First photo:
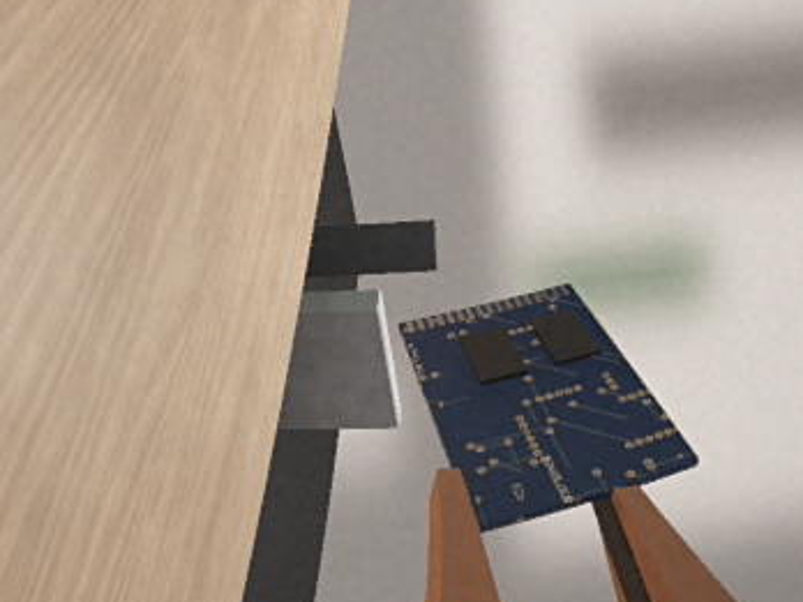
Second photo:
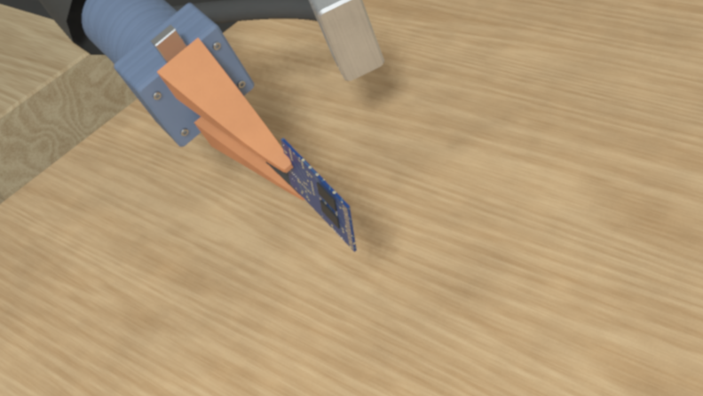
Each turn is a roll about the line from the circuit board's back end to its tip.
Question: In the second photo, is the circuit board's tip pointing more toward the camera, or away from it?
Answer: Toward
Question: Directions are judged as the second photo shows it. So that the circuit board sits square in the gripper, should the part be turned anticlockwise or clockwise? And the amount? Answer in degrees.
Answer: Anticlockwise, 12°
